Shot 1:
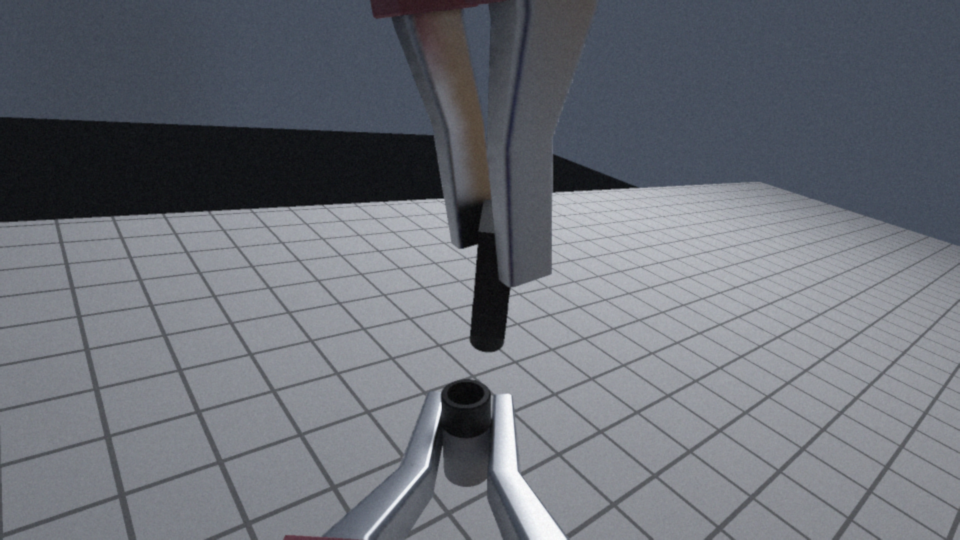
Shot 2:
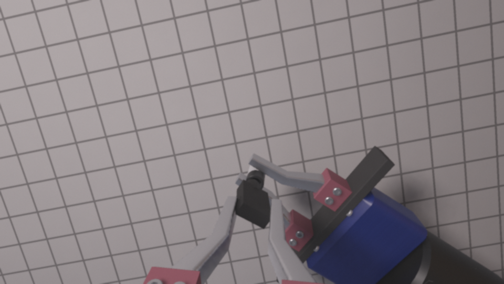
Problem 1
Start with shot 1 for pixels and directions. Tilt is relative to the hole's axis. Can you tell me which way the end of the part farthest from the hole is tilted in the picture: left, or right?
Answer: Right
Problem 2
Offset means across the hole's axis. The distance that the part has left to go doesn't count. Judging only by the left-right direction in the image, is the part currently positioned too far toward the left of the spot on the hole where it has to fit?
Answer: No
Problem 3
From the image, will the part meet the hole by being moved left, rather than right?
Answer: Yes
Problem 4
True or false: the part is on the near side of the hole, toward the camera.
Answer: False
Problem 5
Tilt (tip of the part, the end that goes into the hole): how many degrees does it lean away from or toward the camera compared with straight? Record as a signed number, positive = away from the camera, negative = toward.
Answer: 6°
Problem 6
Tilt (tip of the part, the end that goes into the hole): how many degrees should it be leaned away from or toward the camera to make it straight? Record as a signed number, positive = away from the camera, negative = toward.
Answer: -6°
